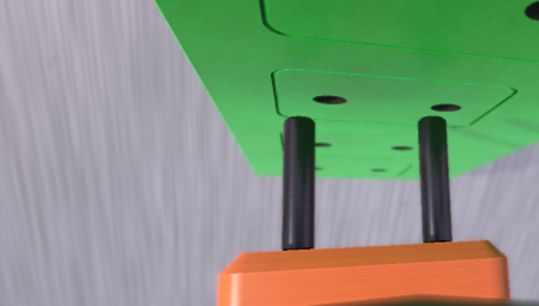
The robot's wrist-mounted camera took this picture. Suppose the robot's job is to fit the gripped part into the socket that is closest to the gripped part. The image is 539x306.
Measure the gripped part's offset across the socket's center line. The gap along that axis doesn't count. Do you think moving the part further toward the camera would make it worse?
Yes
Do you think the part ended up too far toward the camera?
Yes
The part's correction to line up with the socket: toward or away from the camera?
Away
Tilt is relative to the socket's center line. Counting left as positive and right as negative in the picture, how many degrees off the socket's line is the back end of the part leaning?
-2°
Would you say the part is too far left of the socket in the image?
Yes
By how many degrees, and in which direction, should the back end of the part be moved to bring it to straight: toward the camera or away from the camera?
2°, away from the camera
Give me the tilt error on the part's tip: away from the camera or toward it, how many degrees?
Away from the camera, 2°
